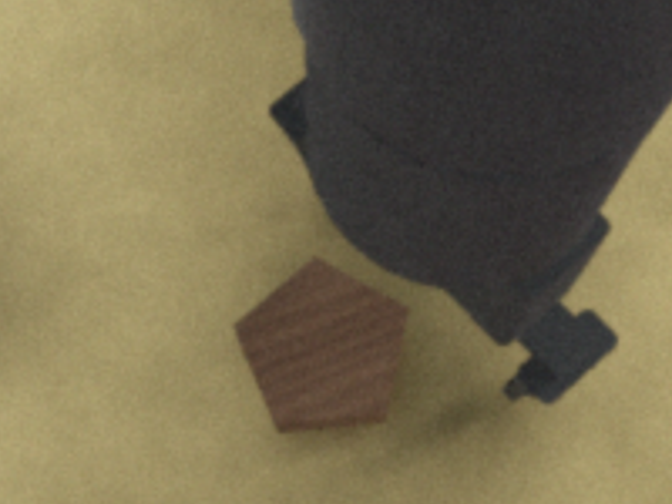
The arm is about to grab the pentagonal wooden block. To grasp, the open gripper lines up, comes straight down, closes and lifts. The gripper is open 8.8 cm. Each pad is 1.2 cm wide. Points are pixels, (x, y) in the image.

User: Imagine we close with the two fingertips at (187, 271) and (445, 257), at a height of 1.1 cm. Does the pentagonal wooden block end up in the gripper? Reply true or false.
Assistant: false
